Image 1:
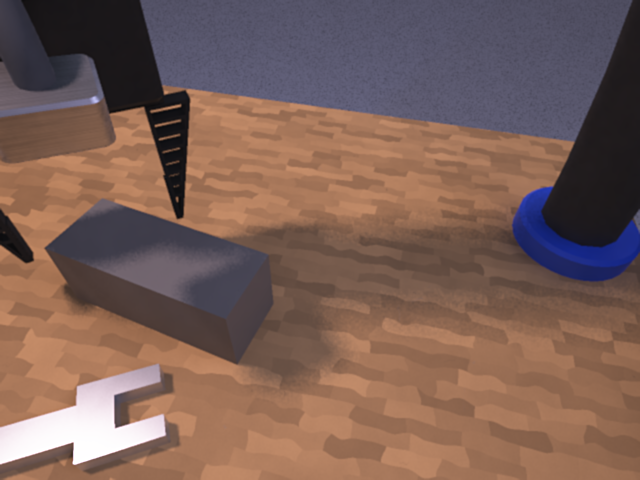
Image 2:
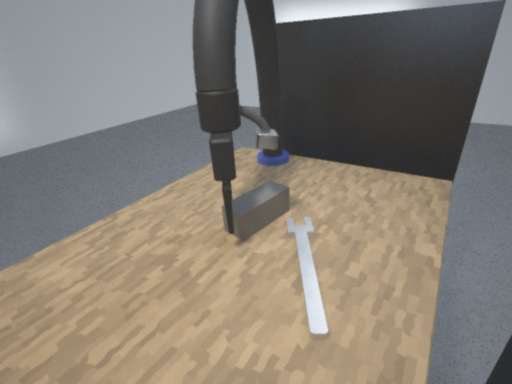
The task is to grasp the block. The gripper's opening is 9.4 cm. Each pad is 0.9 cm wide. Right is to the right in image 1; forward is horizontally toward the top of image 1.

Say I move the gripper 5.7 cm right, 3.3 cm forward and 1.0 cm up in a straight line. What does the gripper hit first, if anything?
The block
